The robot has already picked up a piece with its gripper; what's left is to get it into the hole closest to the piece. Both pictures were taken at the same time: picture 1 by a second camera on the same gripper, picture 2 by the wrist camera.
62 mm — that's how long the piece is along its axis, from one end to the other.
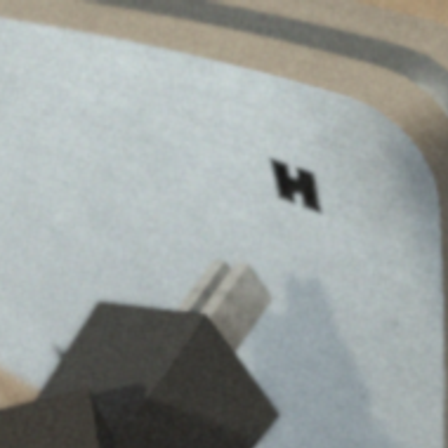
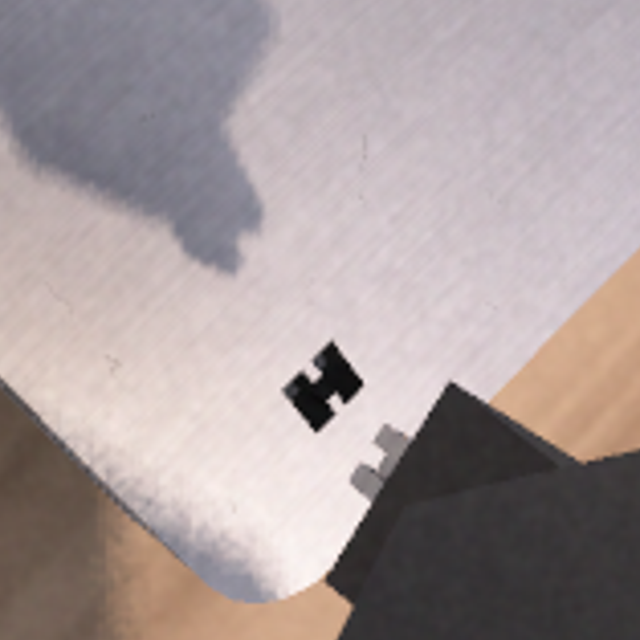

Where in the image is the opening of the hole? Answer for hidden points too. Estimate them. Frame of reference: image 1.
(295, 185)

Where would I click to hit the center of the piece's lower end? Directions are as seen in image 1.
(243, 278)

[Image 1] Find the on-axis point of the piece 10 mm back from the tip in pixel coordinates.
(168, 384)

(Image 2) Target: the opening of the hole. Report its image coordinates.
(324, 387)

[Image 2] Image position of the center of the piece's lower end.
(389, 464)

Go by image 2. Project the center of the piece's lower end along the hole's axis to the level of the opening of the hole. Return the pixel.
(293, 403)

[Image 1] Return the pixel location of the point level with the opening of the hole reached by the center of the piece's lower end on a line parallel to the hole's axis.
(318, 201)

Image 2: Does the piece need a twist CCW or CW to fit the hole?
It needs an 18° twist CW.

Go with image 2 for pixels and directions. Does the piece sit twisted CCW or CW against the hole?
It sits twisted 18° CCW.

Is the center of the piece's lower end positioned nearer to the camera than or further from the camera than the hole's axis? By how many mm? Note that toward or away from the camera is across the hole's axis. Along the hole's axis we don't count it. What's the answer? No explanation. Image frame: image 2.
1.3 mm nearer

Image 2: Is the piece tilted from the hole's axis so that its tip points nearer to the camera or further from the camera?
further

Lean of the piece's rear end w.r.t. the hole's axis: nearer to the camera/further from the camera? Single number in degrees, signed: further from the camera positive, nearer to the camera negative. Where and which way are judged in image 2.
-7
